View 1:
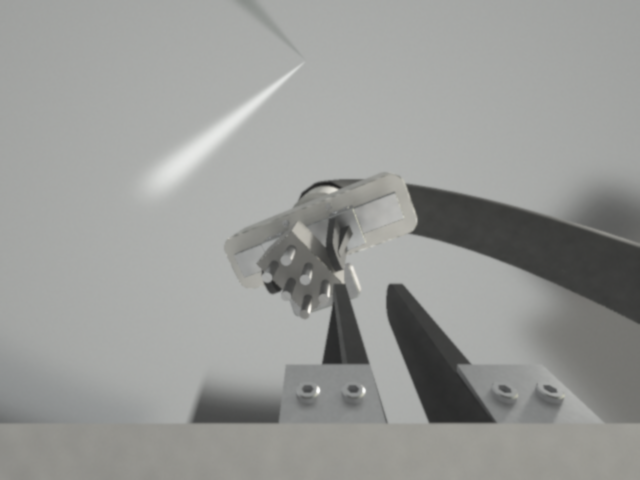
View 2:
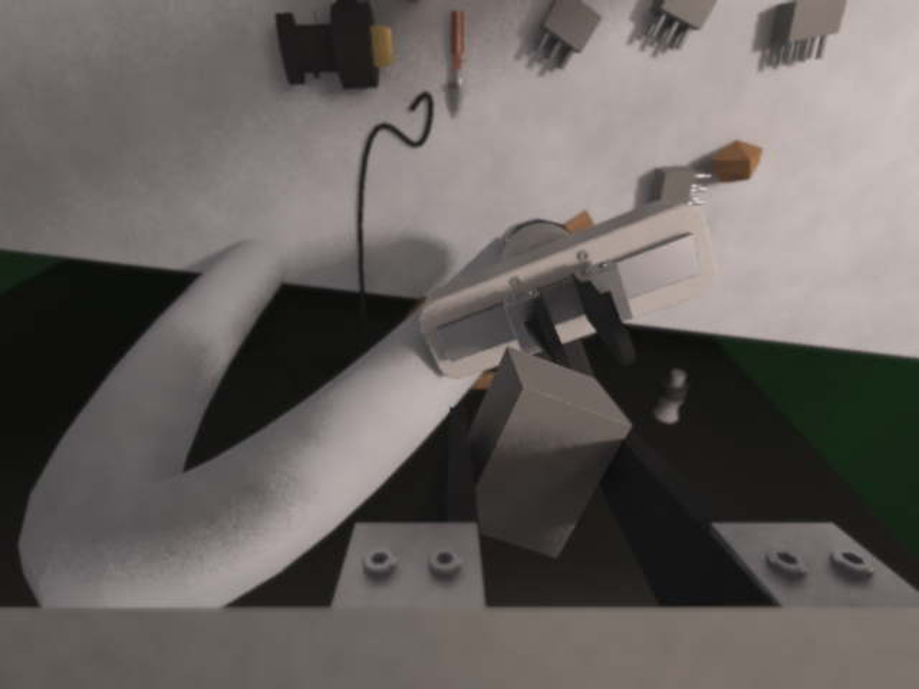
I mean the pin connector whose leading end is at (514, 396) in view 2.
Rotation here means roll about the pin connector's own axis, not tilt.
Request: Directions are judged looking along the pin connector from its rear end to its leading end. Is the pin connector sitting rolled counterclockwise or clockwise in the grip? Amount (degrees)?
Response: Clockwise, 21 deg
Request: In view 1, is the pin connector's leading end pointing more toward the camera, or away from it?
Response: Toward
